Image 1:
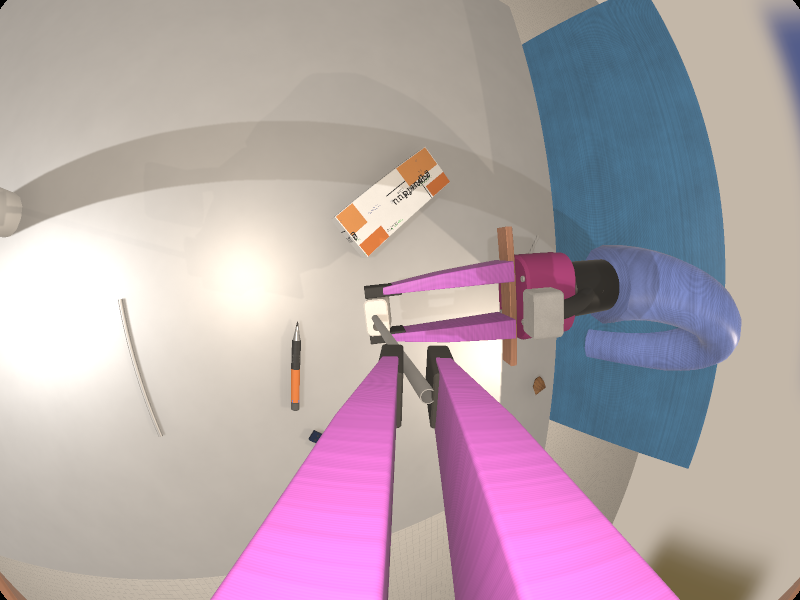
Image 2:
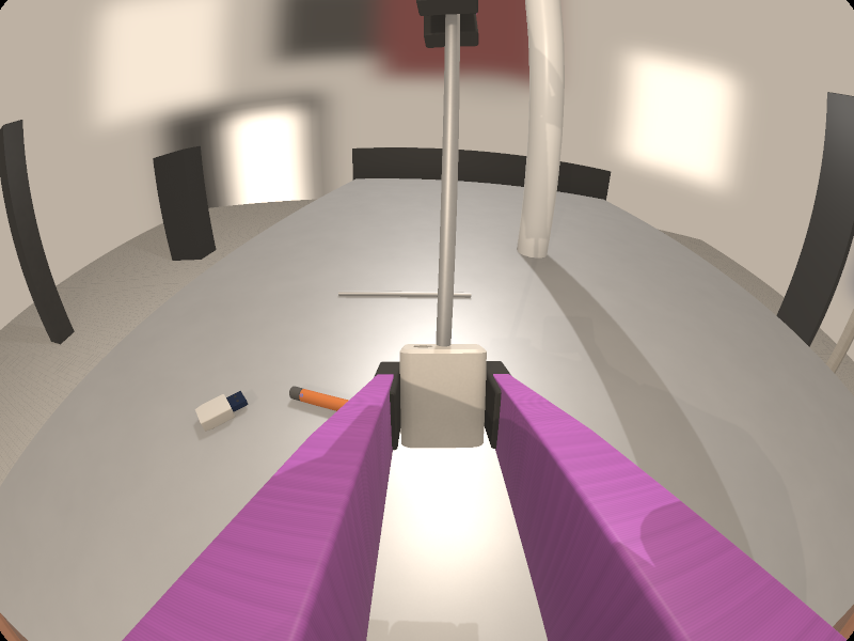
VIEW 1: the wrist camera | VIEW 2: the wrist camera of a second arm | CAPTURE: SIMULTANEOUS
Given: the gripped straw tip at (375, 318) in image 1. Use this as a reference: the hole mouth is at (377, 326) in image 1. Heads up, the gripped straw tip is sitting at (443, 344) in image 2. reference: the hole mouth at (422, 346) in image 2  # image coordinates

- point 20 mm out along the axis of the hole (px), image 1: (374, 334)
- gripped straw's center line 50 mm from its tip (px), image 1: (385, 333)
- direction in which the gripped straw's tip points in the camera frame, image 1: [-0.19, -0.11, 0.98]
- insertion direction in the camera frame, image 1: [0.01, -0.16, 0.99]
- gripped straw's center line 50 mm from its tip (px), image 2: (449, 183)
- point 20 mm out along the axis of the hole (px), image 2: (422, 283)
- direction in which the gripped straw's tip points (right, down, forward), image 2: [-0.03, 0.97, 0.25]
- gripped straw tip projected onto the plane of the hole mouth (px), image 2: (443, 346)
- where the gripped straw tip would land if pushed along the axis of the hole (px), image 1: (375, 318)
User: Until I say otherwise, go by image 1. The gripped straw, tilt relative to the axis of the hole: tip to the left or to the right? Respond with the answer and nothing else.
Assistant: left
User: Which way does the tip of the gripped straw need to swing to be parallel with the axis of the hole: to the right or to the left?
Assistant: right
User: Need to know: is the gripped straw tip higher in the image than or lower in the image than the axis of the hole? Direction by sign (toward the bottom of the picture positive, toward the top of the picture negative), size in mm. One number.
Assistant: -6.4
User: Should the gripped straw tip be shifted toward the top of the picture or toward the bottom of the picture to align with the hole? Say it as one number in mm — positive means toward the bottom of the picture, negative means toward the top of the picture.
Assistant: 6.4
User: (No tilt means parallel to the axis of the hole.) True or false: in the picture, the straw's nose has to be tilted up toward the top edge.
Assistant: True
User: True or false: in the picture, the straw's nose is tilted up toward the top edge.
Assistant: False
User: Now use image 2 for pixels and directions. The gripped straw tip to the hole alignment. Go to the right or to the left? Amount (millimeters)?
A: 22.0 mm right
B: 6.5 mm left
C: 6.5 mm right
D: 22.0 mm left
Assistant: B
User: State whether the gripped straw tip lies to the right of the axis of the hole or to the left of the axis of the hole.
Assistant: right
